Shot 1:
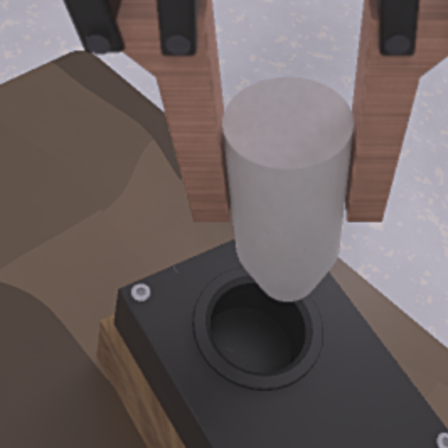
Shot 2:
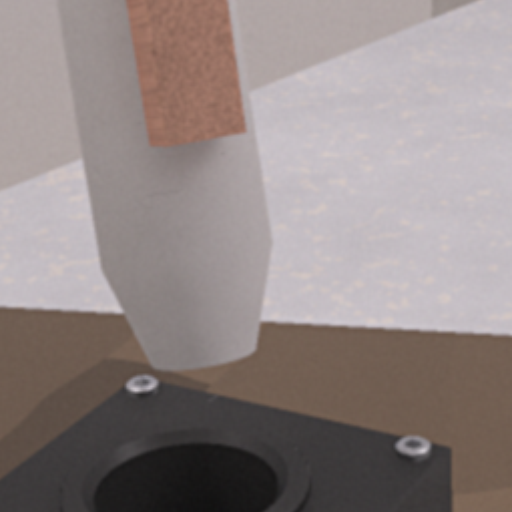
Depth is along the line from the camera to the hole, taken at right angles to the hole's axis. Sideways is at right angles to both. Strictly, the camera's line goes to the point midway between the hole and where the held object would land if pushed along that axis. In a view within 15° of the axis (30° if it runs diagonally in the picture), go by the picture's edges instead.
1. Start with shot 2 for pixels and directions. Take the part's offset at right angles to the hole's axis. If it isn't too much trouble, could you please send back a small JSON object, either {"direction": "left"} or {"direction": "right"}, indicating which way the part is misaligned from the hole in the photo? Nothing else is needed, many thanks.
{"direction": "right"}
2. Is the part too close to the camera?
Yes.
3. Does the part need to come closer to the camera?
No.
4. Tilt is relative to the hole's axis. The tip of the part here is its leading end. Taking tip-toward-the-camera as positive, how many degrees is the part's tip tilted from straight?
15.5 degrees
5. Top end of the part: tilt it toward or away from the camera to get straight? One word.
toward
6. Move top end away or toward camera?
toward
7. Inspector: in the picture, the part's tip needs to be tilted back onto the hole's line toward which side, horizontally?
Left
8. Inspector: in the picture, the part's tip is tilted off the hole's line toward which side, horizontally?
Right
